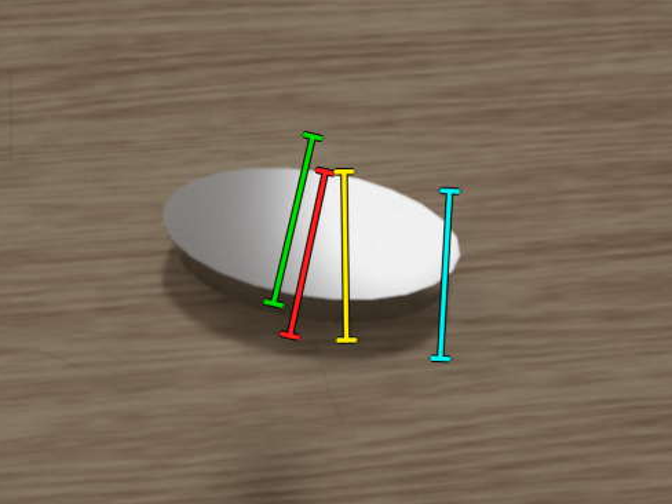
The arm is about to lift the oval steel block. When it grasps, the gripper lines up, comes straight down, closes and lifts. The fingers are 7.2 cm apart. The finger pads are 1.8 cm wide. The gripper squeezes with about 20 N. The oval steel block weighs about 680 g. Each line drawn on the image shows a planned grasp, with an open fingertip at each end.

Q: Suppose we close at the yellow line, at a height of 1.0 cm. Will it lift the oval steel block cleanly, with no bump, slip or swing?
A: Yes
